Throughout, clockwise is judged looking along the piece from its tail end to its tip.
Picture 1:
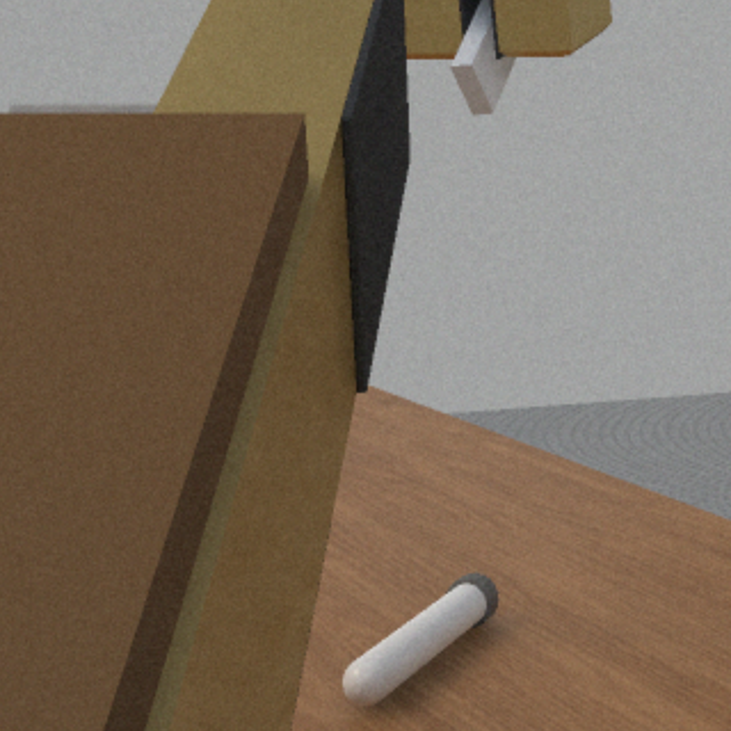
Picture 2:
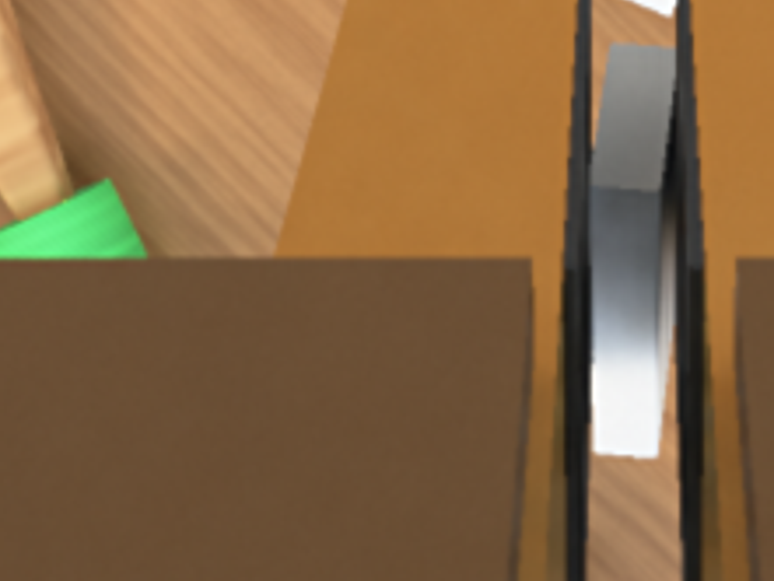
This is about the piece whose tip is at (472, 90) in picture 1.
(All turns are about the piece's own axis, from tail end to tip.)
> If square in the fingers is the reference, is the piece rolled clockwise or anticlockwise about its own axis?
clockwise
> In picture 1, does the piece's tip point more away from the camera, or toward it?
toward
